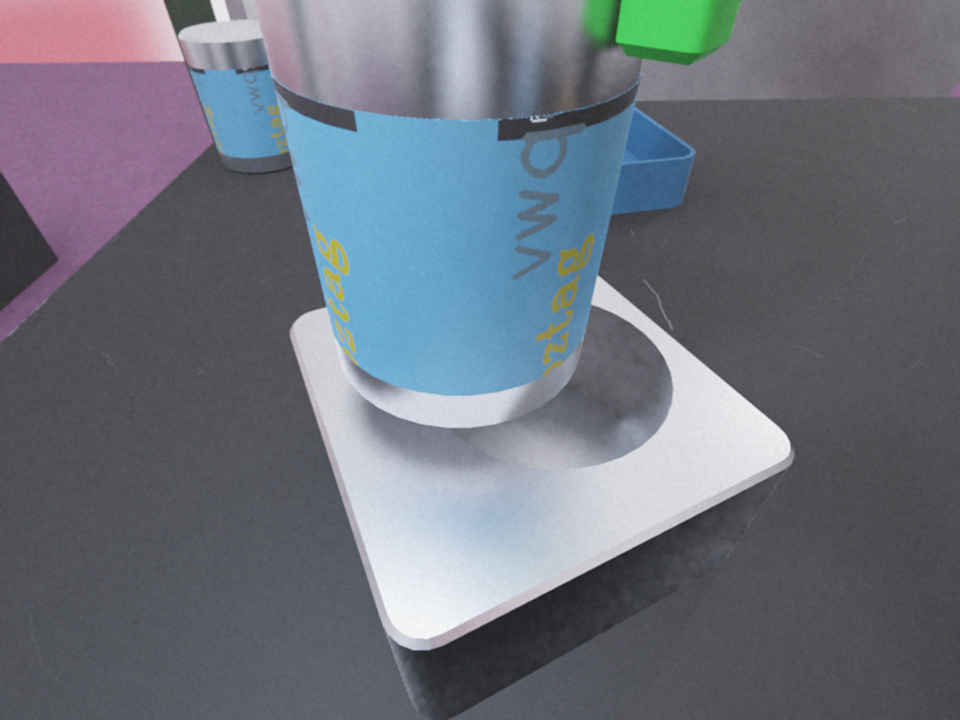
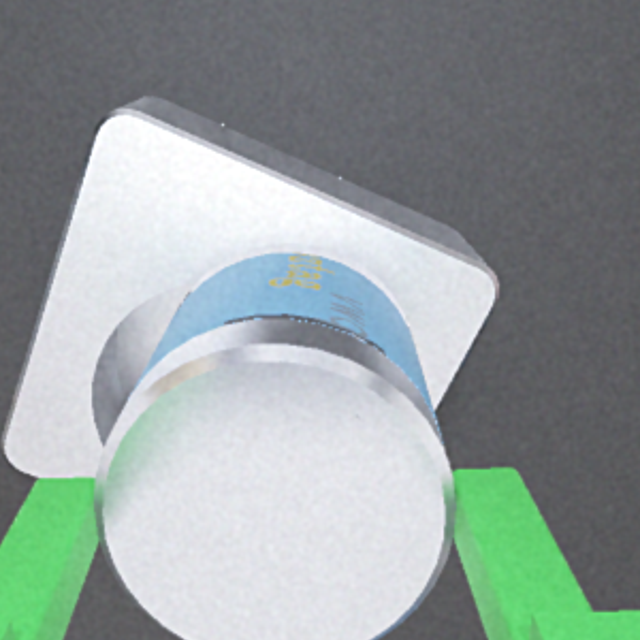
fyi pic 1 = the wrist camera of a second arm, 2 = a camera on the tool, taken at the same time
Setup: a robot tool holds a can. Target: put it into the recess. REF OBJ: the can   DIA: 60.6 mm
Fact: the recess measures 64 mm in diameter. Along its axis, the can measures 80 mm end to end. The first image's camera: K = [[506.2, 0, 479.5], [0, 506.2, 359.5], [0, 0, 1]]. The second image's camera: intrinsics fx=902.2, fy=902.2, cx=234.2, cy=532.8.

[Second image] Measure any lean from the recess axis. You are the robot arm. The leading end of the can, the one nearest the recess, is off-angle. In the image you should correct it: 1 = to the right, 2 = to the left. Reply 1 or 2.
2
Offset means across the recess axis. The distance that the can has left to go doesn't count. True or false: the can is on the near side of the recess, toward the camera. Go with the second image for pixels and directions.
True
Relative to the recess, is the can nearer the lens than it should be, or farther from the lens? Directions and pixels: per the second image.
Nearer
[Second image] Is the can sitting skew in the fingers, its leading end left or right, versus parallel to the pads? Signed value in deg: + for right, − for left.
2
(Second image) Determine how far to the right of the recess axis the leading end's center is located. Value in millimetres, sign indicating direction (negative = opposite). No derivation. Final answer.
17.4
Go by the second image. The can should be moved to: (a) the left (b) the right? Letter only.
a
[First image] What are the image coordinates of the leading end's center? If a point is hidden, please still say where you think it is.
(460, 339)
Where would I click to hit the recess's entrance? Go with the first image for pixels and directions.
(546, 367)
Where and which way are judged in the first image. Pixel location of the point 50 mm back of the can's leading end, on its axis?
(458, 139)
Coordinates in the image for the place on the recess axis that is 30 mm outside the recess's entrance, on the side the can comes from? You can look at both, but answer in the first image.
(556, 269)
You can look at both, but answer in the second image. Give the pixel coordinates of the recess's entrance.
(214, 407)
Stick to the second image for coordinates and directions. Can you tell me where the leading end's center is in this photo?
(288, 370)
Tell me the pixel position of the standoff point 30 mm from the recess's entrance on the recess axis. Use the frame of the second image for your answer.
(206, 454)
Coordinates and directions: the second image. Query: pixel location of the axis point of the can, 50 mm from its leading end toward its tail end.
(279, 453)
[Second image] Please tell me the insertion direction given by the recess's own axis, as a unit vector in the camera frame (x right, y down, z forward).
[0.05, -0.48, 0.88]
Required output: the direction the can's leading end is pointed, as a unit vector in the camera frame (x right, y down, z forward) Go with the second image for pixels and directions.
[0.09, -0.48, 0.87]
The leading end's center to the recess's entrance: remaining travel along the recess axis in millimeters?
7.4 mm
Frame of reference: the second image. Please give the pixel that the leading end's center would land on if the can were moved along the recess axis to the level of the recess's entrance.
(288, 360)
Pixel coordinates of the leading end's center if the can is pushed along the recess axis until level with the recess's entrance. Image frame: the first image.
(461, 360)
